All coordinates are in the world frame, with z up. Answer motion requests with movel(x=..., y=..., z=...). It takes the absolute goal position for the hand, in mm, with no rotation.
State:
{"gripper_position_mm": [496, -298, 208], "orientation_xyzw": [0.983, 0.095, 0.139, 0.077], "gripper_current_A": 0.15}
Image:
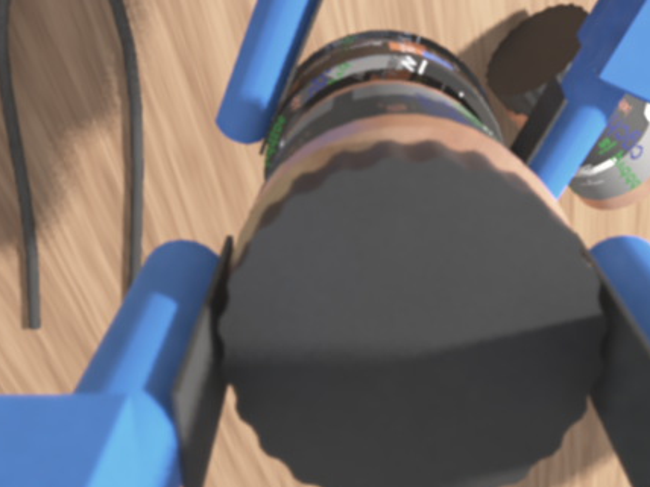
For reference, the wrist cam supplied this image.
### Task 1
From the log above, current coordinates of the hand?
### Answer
[496, -298, 208]
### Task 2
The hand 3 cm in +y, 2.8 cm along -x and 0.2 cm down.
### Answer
movel(x=468, y=-268, z=206)
